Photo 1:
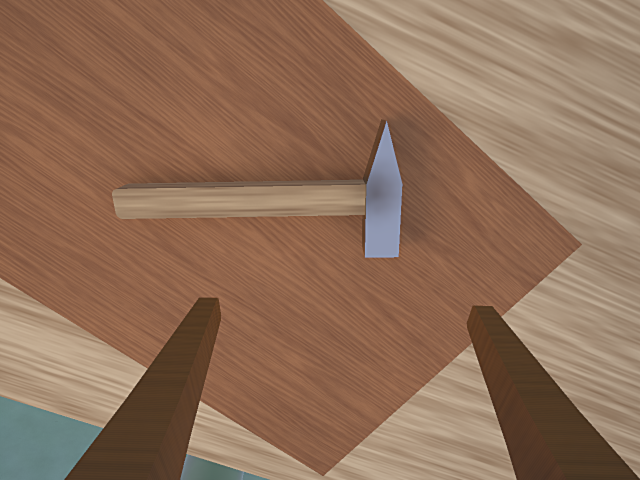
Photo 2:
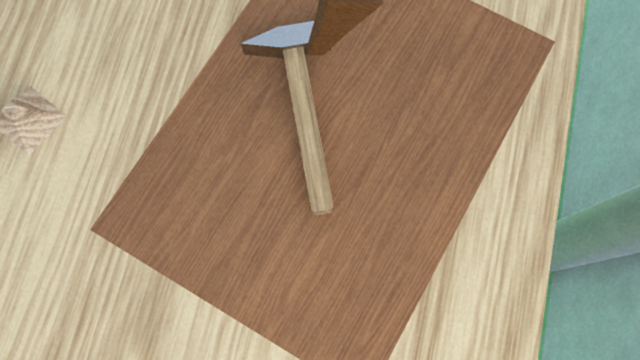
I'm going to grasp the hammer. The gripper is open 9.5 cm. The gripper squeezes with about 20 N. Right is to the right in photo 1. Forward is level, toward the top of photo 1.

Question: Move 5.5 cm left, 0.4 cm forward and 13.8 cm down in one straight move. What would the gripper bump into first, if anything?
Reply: The hammer
